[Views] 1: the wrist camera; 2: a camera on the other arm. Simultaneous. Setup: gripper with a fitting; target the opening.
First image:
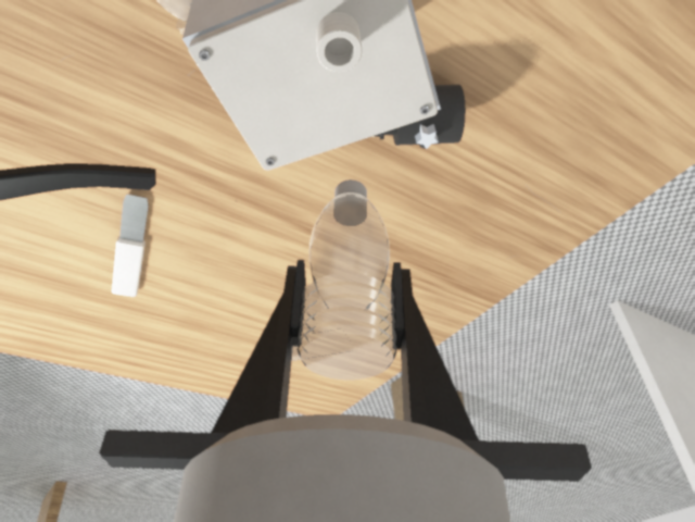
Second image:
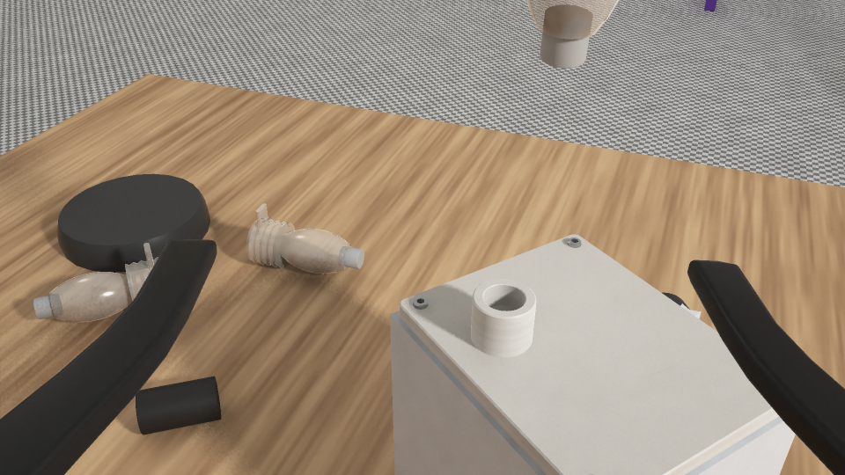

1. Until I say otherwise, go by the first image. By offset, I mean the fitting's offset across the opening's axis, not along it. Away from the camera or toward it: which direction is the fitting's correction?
Toward the camera.
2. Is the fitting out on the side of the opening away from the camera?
Yes
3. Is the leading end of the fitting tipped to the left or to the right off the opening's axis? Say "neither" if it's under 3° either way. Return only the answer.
Right
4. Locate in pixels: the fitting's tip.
(350, 191)
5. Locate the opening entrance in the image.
(339, 52)
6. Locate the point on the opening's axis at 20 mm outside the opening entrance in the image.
(342, 80)
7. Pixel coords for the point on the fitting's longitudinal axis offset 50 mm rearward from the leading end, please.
(347, 321)
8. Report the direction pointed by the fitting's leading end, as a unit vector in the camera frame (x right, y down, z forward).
[0.03, -0.77, 0.64]
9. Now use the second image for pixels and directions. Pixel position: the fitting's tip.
(562, 58)
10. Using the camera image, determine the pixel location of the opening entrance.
(504, 297)
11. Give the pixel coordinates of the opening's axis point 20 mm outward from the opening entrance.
(508, 237)
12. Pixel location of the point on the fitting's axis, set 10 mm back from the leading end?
(568, 16)
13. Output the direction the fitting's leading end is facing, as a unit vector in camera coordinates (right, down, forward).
[-0.02, 0.78, 0.63]
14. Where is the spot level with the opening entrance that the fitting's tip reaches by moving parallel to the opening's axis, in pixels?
(537, 293)
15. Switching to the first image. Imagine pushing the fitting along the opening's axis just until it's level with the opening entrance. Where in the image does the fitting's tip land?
(339, 74)
